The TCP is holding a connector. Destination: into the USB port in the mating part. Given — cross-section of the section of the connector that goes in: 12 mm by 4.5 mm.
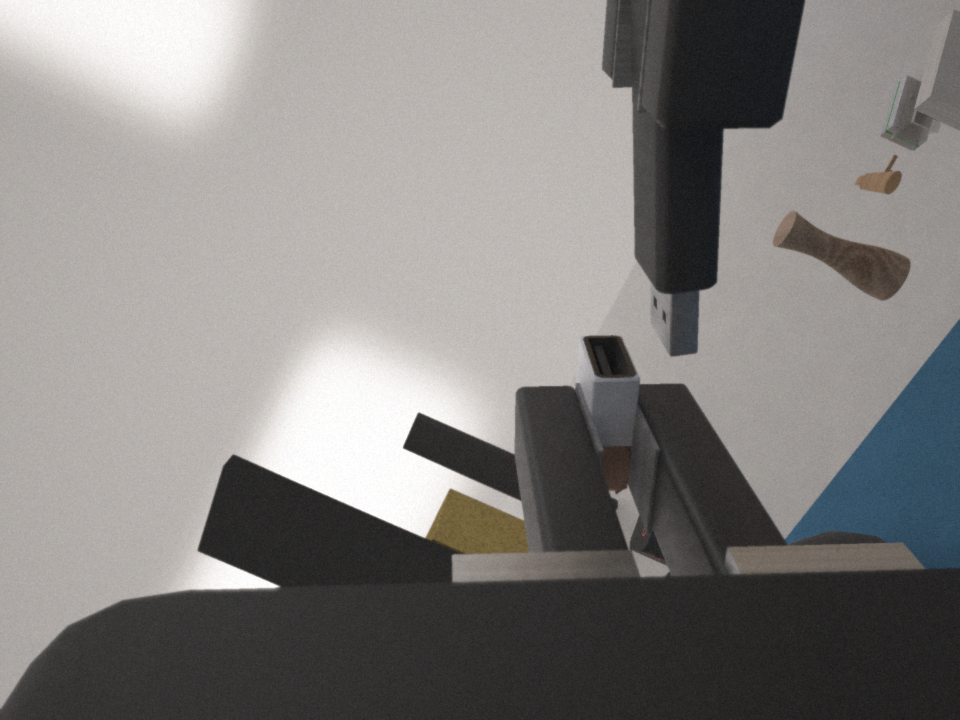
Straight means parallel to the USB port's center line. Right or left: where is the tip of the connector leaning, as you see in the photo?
right
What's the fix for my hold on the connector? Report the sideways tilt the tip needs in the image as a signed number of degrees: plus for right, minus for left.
-6°
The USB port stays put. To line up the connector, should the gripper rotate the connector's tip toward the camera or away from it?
Rotate the tip 2° toward the camera.
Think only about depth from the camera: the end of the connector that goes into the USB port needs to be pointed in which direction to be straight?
Toward the camera
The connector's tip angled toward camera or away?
away
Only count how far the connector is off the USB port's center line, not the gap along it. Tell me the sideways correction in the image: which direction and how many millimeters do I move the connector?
Left, 10.1 mm
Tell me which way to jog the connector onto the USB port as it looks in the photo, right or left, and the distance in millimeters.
Left, 10.1 millimeters
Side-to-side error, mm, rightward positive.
10.1 mm
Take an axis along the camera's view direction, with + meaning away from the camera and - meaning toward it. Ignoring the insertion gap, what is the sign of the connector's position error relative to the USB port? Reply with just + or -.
+
